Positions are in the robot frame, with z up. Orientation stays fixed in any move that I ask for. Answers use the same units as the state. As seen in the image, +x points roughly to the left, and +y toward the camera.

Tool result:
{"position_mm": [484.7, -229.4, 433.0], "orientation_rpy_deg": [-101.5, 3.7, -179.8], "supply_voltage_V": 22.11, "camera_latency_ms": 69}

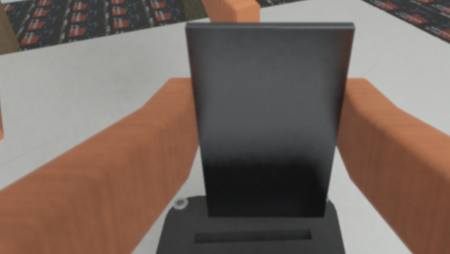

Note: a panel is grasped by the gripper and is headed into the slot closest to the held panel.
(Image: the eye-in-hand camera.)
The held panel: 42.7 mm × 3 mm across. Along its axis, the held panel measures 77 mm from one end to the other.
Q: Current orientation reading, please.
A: [-101.5, 3.7, -179.8]
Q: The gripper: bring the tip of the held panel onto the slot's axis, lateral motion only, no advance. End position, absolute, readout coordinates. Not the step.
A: [490.4, -227.4, 433.0]
